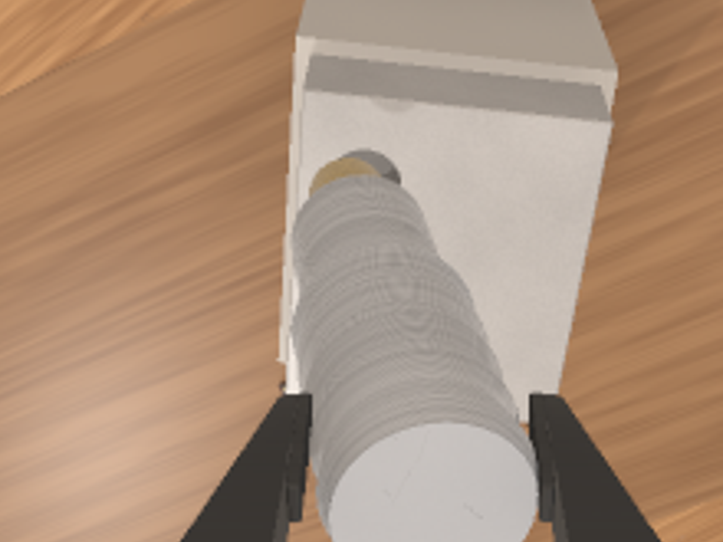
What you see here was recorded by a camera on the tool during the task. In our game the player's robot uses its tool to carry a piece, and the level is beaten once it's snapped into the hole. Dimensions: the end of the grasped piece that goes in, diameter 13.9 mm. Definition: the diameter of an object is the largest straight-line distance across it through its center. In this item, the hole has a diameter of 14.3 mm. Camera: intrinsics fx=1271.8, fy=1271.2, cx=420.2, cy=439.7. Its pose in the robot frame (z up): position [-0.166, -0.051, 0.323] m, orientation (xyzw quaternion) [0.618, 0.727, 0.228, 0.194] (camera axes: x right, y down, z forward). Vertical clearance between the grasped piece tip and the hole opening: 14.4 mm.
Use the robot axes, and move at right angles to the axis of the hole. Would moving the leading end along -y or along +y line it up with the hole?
+y
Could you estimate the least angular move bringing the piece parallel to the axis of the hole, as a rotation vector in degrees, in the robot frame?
[9, 2, 0]
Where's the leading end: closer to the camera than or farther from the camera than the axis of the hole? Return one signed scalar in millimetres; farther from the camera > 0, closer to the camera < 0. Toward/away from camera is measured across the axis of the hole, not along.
-4.4
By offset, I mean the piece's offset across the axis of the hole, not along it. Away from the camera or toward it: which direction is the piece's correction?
Away from the camera.
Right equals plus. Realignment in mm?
3.2 mm
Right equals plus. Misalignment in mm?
-3.2 mm
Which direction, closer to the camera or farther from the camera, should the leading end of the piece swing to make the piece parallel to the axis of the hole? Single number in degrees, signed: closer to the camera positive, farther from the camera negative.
+1
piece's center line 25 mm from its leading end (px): (363, 252)
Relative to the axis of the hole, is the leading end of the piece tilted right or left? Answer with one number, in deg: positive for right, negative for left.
-9
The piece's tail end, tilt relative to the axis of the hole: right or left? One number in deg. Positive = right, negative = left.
+9
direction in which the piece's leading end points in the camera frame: [-0.16, -0.56, 0.81]
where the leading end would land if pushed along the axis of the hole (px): (350, 161)
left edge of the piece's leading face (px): (310, 190)
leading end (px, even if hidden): (346, 192)
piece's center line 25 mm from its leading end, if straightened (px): (339, 254)
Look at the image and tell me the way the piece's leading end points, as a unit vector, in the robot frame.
[0.03, -0.16, -0.99]
